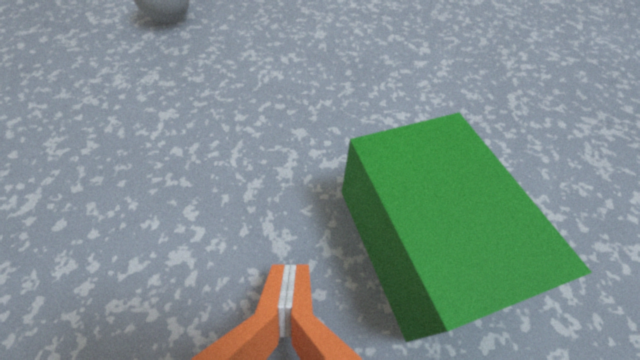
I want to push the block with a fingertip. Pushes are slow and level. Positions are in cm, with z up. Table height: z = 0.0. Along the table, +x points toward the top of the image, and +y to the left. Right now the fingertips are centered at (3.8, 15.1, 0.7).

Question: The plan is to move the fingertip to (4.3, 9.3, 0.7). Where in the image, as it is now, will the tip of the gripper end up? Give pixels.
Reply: (423, 268)

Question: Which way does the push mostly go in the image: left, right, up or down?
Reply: right

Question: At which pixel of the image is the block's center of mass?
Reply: (433, 221)

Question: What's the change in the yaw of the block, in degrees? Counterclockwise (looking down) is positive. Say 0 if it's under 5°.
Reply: 28
